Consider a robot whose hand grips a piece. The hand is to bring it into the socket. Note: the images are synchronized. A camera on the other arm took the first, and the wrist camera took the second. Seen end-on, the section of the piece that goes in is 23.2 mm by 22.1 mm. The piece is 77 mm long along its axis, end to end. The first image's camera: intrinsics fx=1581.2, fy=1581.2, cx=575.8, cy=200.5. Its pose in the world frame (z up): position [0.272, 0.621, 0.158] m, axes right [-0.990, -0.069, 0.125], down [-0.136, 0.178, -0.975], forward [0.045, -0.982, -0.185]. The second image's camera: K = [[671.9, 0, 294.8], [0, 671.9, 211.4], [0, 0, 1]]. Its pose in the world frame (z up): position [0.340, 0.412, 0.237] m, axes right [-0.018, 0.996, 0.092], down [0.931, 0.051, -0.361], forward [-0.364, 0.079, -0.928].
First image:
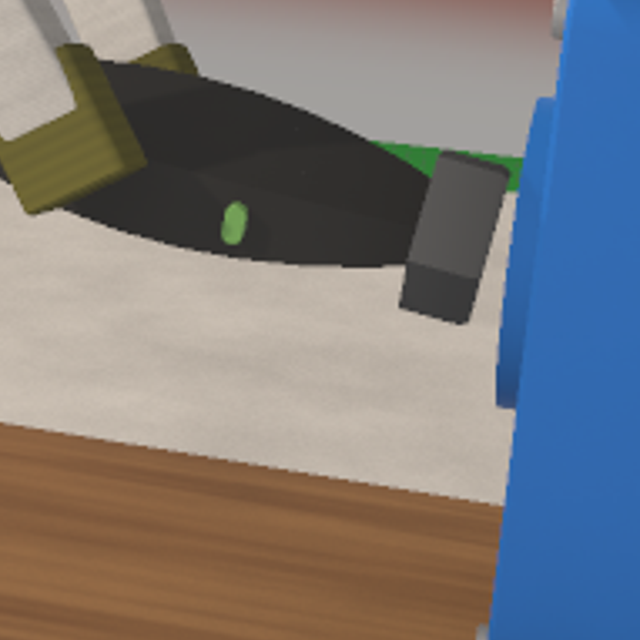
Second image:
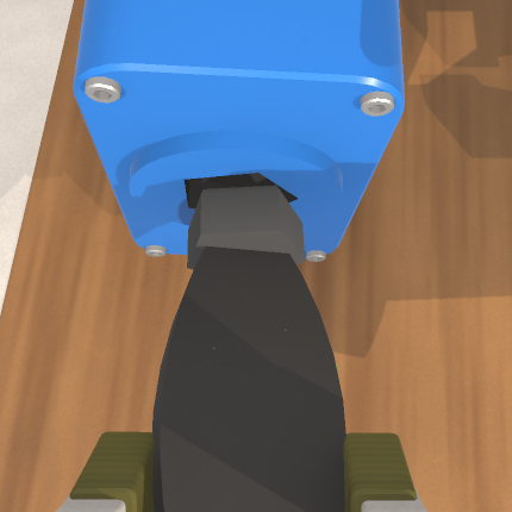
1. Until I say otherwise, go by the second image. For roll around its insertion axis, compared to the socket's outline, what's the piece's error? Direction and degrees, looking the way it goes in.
Clockwise 12.4°
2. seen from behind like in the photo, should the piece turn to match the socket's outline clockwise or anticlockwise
anticlockwise
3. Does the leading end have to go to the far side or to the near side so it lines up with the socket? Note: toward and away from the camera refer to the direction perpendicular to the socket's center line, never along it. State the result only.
far side
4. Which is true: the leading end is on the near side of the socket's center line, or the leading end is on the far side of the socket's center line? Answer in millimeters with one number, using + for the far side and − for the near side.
-1.1
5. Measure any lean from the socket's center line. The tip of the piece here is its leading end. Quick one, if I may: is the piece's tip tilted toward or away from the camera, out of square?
Away
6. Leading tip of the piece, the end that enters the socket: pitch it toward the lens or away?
Toward the lens
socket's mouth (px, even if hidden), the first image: (519, 251)
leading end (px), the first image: (491, 241)
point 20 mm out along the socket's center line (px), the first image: (374, 231)
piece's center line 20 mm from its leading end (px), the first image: (348, 201)
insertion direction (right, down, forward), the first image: [0.99, 0.13, -0.03]
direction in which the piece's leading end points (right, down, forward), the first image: [0.96, 0.27, 0.04]
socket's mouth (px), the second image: (236, 196)
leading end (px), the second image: (243, 212)
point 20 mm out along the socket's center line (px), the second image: (233, 292)
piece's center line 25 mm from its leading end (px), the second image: (246, 332)
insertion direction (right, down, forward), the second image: [0.00, -0.93, 0.36]
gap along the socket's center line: 3.8 mm
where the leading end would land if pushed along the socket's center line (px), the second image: (244, 194)
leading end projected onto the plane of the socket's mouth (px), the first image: (519, 245)
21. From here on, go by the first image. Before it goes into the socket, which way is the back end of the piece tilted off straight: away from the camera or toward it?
The back end is tilted 4.5° toward the camera.
